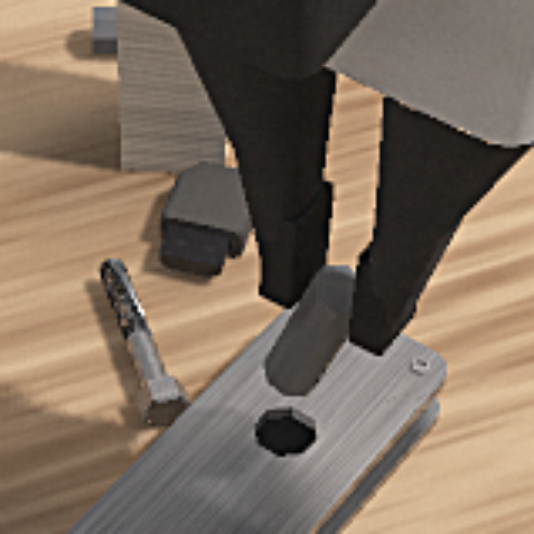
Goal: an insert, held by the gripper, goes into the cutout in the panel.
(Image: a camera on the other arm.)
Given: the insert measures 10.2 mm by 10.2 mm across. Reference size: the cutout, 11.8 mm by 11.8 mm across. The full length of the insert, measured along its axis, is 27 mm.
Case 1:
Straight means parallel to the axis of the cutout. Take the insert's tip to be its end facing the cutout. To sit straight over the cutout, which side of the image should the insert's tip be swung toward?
Right
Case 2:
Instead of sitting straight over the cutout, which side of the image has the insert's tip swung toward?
Left
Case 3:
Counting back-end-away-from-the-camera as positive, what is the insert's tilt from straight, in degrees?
-4 degrees
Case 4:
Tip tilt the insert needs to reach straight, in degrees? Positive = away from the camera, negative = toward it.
-4°
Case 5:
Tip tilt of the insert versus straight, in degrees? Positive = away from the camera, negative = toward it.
+4°
